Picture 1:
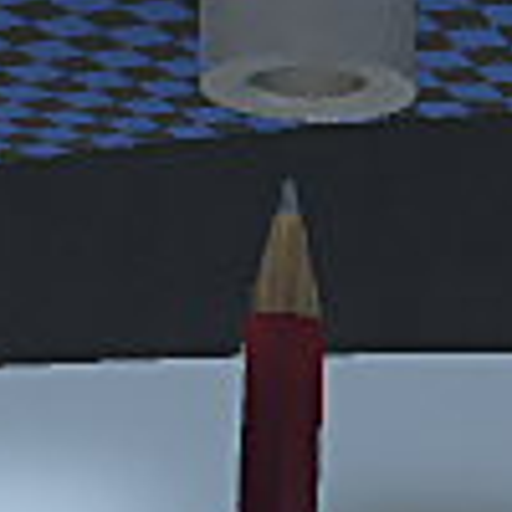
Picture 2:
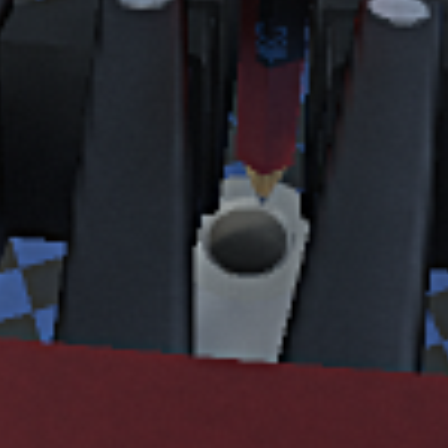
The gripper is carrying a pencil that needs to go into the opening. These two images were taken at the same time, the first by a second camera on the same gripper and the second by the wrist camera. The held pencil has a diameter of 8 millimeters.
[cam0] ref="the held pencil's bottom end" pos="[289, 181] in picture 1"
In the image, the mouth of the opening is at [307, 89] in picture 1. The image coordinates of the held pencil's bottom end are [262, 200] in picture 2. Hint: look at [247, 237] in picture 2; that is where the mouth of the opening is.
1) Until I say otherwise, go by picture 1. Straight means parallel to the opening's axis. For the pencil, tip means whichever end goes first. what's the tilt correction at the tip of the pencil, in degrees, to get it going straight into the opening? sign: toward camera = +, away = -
+6.4°
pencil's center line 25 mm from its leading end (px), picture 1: [279, 441]
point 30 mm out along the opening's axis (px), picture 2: [253, 101]
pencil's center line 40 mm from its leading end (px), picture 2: [274, 24]
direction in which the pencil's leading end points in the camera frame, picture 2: [0.12, 0.50, 0.86]
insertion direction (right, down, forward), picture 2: [0.11, 0.59, 0.80]
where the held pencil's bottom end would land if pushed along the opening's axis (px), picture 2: [260, 238]
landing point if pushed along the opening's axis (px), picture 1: [290, 88]
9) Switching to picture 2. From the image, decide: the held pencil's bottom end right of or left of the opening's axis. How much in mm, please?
right, 1.7 mm
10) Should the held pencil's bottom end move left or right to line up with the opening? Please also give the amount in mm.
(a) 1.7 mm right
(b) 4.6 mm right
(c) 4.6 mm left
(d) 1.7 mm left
d
